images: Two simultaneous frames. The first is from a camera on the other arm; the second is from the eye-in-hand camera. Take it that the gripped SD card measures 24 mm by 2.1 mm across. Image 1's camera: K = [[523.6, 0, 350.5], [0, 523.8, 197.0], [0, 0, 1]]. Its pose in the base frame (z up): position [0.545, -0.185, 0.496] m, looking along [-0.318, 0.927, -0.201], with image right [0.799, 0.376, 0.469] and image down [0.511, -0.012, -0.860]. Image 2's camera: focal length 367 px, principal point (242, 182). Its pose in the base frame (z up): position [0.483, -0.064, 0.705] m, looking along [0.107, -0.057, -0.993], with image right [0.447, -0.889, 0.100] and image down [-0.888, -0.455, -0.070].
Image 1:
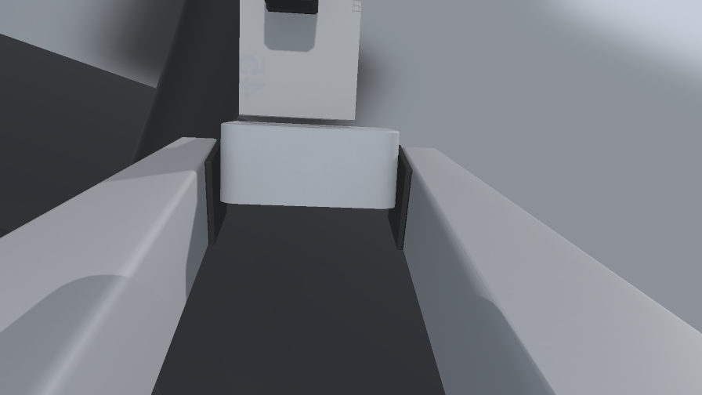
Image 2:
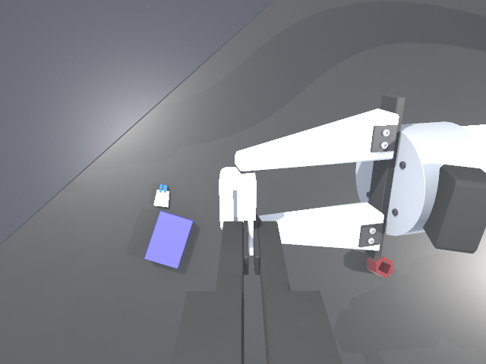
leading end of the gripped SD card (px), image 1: (297, 117)
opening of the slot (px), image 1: (299, 125)
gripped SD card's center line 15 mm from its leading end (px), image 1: (299, 43)
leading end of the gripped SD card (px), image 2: (246, 210)
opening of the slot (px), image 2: (235, 208)
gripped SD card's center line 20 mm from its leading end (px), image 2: (249, 225)
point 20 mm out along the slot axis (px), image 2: (235, 223)
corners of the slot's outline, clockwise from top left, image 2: (233, 190), (237, 190), (237, 226), (233, 226)
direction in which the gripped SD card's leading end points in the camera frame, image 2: [-0.06, -0.36, 0.93]
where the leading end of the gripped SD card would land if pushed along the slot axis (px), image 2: (246, 208)
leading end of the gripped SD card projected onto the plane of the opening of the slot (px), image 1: (297, 126)
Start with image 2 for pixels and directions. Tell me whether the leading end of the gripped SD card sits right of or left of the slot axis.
right
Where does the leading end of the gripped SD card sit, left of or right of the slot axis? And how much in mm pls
right, 7 mm
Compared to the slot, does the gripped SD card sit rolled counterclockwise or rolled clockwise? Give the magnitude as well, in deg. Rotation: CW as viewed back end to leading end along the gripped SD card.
0°
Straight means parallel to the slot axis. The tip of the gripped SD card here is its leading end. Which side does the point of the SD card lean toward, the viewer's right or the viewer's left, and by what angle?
The viewer's left, 3°
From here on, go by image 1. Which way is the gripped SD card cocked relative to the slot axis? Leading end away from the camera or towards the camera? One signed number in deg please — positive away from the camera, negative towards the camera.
3
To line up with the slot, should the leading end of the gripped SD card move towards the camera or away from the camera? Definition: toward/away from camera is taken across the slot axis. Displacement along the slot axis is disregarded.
away
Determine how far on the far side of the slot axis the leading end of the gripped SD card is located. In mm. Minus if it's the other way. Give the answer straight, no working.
-7
